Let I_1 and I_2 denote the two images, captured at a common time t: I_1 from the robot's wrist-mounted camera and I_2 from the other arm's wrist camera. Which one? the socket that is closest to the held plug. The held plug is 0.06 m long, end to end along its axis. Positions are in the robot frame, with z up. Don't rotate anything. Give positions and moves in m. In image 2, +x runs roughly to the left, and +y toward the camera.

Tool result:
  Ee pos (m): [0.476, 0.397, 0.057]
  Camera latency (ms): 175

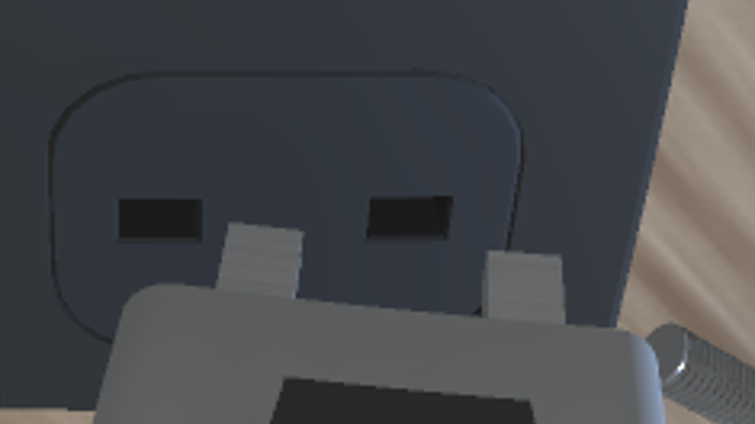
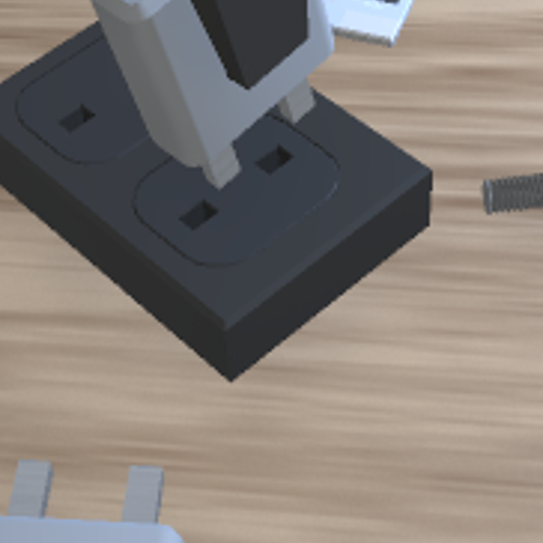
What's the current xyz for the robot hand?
[0.476, 0.397, 0.057]
